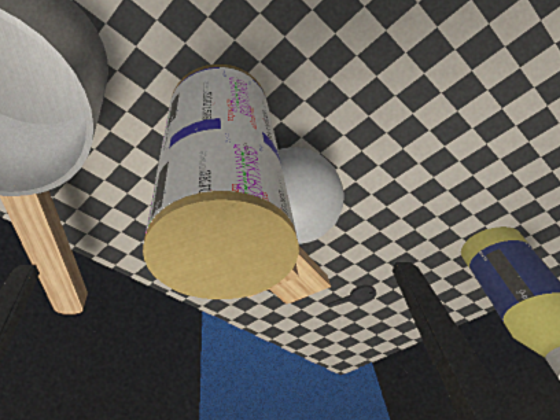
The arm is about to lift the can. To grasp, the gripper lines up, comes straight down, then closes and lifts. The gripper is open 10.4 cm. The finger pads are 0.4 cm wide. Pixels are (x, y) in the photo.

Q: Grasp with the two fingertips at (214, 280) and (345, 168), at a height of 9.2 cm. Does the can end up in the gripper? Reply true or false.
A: false
